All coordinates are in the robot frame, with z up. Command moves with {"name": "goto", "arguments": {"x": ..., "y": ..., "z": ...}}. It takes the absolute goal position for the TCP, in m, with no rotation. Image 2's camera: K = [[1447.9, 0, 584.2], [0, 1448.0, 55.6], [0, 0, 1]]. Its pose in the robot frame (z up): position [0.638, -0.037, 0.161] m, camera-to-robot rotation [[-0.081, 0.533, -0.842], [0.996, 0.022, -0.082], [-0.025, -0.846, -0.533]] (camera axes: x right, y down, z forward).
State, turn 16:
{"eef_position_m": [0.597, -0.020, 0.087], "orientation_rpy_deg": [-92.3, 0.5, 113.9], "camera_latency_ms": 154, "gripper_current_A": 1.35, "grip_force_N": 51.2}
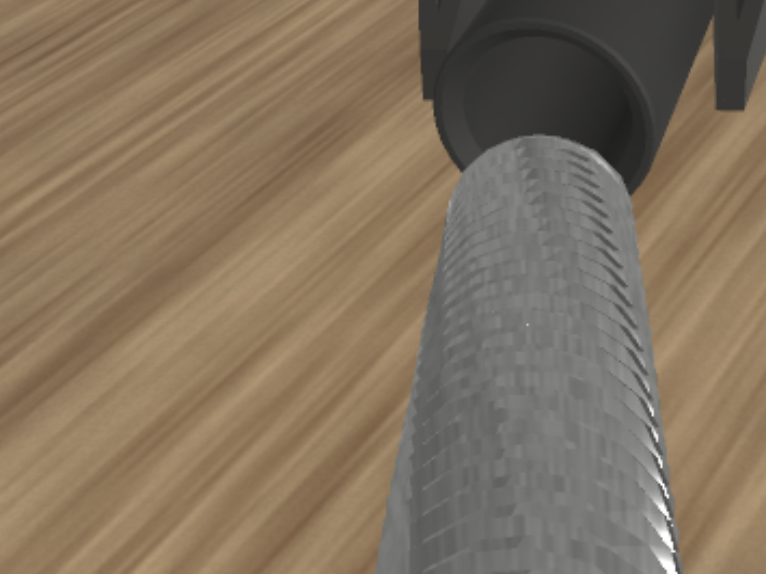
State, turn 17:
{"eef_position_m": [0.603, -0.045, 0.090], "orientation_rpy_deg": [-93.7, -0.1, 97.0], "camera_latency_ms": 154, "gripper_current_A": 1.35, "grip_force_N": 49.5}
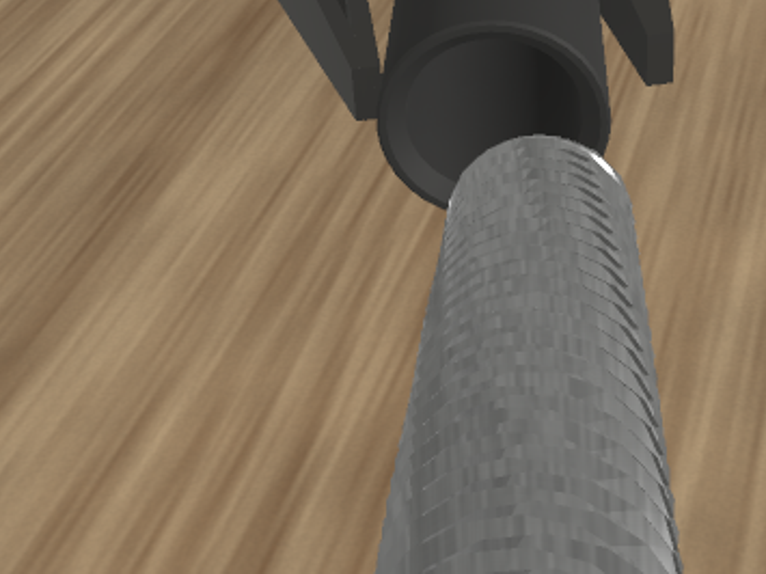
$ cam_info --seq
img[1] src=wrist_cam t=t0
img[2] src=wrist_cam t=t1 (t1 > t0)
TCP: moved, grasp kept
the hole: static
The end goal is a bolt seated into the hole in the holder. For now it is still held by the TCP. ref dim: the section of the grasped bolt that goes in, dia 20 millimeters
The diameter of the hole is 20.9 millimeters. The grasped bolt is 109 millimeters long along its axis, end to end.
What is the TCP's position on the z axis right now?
0.090

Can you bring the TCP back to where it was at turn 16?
{"name": "goto", "arguments": {"x": 0.597, "y": -0.020, "z": 0.087}}

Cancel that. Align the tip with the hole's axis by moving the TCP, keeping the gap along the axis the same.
{"name": "goto", "arguments": {"x": 0.604, "y": -0.050, "z": 0.090}}
